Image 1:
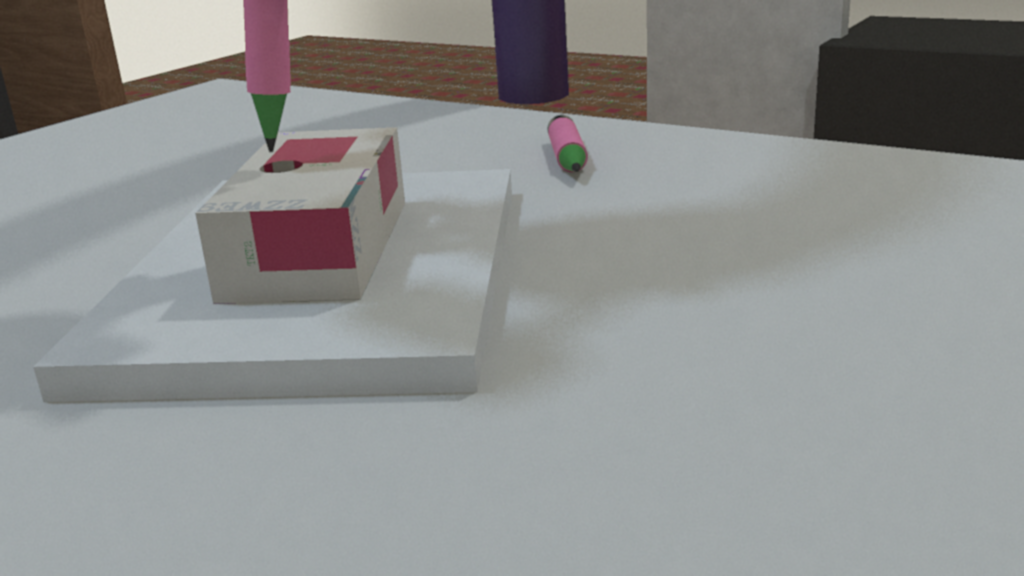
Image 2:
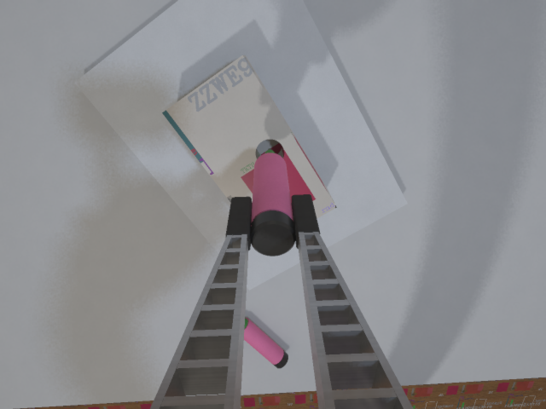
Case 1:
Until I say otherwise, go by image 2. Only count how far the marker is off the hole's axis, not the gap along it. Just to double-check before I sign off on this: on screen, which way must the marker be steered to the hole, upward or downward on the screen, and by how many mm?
Downward, 4.5 mm

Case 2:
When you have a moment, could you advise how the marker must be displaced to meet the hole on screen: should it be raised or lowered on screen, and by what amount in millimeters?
Lowered, 4.5 mm

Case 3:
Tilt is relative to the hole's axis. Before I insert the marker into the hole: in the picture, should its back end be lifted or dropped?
Lifted
